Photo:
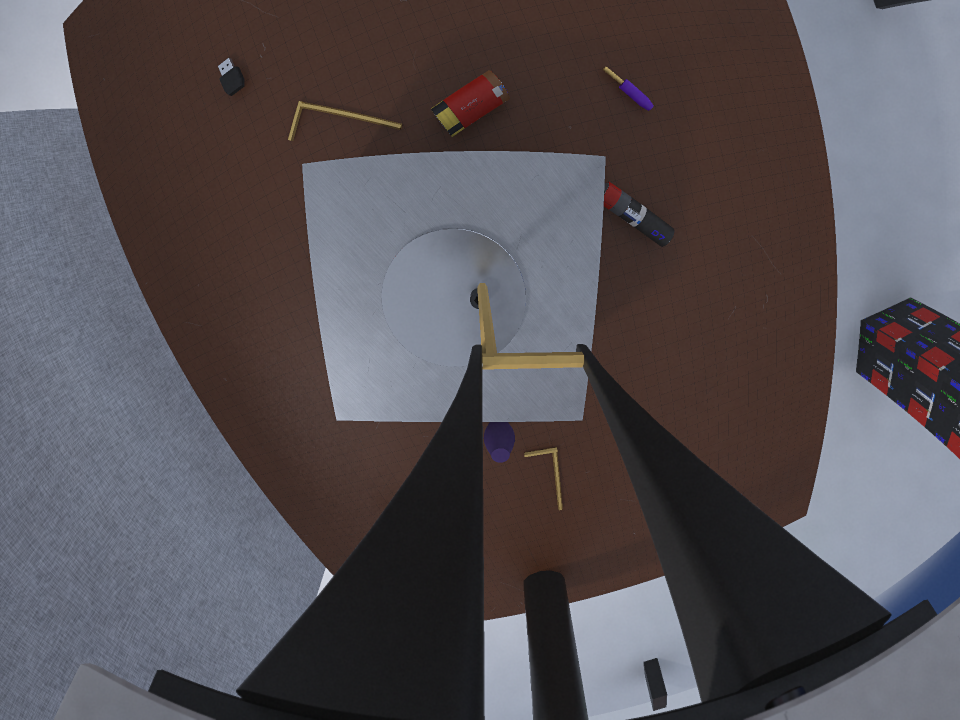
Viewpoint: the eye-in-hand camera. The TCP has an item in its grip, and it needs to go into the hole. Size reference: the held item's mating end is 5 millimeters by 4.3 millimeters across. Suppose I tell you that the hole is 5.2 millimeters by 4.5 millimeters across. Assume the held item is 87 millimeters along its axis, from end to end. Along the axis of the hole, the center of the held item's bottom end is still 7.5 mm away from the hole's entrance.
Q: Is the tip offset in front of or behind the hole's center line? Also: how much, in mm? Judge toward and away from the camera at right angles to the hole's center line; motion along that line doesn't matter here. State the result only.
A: In front, 9.5 mm
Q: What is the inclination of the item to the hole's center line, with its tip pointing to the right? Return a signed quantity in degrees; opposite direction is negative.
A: -1
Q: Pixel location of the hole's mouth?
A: [479, 300]
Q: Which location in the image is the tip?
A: [482, 286]
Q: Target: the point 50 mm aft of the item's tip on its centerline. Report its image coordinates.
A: [486, 322]
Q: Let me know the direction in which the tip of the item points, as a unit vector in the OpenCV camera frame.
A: [-0.02, -0.44, 0.90]
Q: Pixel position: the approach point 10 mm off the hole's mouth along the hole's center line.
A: [479, 306]
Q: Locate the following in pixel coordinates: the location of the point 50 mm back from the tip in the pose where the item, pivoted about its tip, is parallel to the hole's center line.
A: [482, 321]
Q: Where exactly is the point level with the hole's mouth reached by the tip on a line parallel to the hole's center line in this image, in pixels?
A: [482, 282]
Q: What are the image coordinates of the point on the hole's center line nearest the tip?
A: [479, 305]
